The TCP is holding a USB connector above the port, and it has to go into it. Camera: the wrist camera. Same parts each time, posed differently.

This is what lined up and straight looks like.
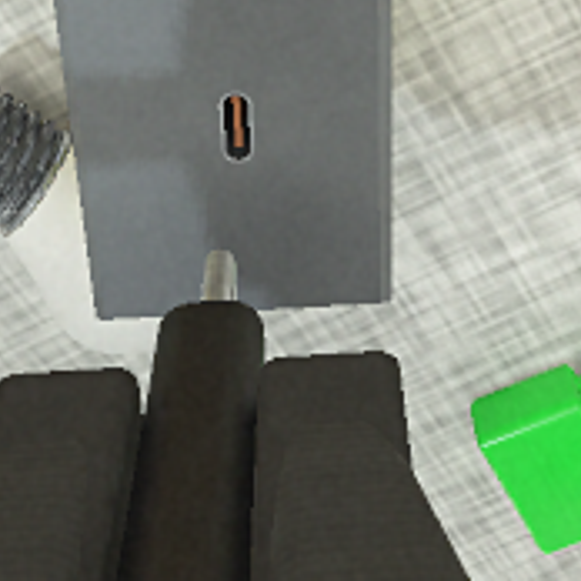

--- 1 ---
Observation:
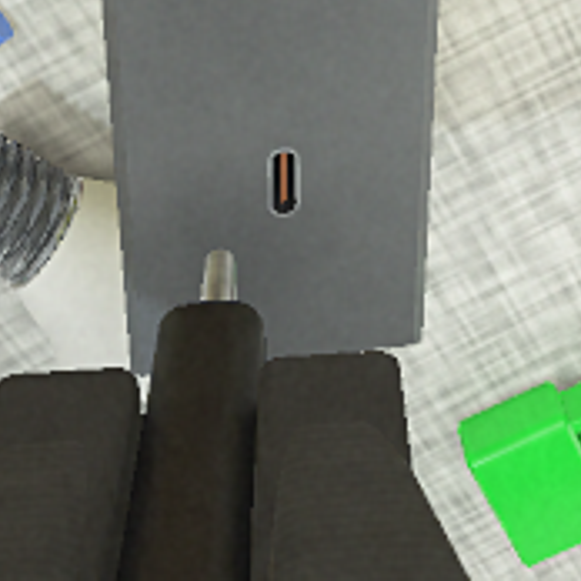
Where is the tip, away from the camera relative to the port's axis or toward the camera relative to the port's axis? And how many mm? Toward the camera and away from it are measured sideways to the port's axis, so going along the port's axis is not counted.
Toward, 7 mm
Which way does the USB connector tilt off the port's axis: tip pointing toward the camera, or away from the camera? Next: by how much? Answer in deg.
Toward, 0.1 degrees
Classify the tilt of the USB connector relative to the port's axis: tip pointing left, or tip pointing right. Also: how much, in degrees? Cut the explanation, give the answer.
Right, 4.5 degrees

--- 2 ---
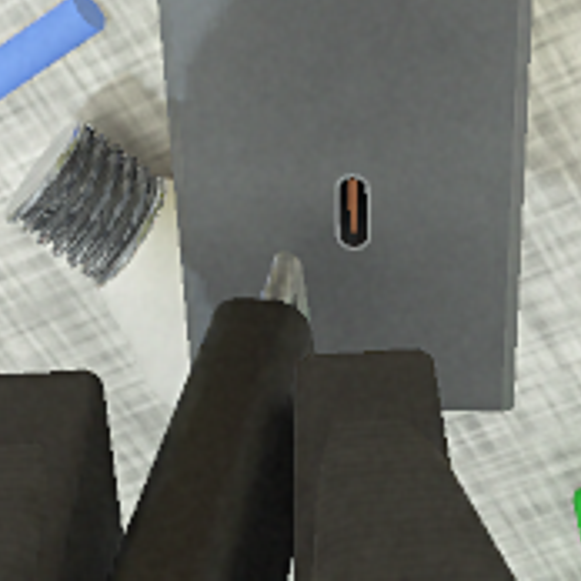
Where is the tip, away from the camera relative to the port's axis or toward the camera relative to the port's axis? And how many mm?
Toward, 2 mm
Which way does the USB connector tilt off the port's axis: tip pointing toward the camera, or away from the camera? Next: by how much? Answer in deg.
Away, 0.6 degrees
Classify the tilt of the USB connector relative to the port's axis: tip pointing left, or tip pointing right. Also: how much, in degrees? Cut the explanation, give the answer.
Right, 9.2 degrees

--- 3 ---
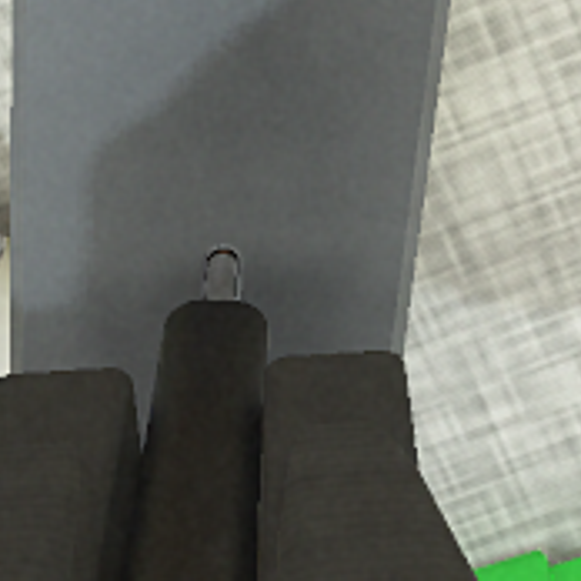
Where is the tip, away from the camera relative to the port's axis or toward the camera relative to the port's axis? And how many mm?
0 mm
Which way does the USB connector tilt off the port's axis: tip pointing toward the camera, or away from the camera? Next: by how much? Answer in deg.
0.0 degrees
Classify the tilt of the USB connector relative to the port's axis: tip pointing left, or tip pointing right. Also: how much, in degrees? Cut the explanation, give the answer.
Left, 0.1 degrees
